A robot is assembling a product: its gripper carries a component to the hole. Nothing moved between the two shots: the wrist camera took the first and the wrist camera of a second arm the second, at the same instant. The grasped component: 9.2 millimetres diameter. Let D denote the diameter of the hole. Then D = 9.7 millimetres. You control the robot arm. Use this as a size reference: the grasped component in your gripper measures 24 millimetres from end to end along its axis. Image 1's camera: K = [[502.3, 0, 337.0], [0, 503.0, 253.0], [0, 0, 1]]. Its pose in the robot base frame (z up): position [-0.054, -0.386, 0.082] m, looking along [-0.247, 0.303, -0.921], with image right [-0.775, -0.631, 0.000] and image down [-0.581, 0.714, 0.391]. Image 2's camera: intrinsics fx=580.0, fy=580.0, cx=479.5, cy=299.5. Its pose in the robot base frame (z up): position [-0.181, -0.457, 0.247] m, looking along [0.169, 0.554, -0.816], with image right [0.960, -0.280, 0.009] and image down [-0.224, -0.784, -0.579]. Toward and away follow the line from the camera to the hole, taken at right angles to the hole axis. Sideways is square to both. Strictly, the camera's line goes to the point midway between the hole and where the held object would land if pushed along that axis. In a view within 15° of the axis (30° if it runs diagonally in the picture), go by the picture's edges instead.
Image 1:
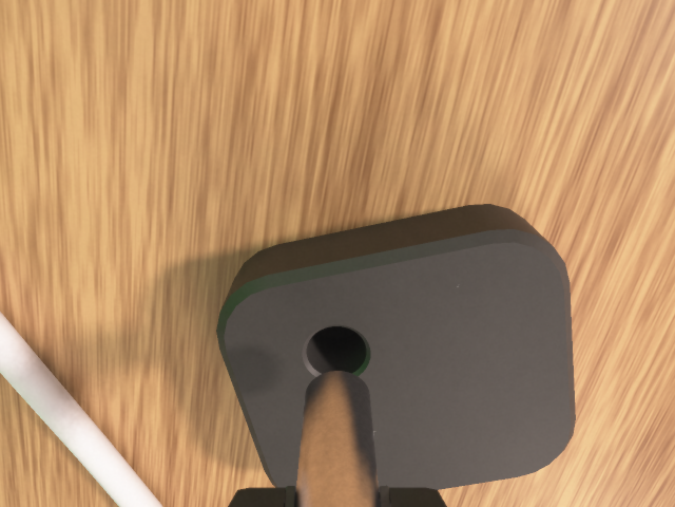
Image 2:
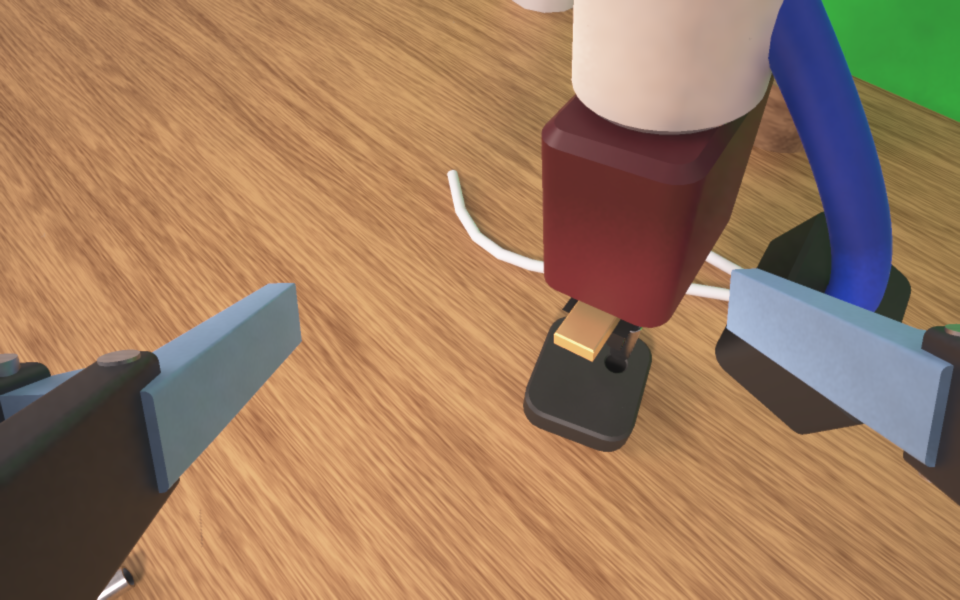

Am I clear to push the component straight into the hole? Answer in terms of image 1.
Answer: Yes. It's lined up and straight, so slide it straight in.
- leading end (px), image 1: [337, 397]
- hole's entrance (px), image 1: [336, 354]
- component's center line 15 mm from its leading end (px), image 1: [337, 484]
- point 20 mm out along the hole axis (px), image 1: [336, 447]
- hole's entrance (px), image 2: [616, 362]
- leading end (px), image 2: [620, 351]
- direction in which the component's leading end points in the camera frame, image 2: [-0.01, 0.58, 0.81]
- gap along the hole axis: 10 mm
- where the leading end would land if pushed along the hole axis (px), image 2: [615, 363]
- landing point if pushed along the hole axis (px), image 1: [337, 355]
